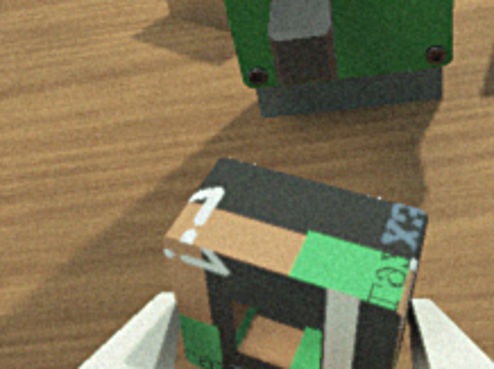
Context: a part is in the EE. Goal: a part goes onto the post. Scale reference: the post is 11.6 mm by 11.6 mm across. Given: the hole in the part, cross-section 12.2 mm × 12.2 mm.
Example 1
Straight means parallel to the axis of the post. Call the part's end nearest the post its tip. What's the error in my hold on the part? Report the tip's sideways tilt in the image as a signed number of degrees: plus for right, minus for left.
20°

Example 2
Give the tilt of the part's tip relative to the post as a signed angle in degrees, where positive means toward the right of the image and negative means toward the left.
+20°

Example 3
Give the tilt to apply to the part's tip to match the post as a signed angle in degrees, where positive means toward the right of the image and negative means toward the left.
-20°

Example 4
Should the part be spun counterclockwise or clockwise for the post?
Counterclockwise

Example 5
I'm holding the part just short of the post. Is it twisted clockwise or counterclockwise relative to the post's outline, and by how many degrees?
Clockwise, 9 degrees.

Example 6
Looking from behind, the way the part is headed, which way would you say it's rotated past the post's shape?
Clockwise.

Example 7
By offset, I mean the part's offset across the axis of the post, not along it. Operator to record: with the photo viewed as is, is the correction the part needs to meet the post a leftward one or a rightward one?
Leftward

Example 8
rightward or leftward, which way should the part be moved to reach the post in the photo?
leftward

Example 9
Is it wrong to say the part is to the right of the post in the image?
No

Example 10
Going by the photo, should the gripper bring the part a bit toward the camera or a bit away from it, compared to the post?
A bit toward the camera, 13.1 mm.
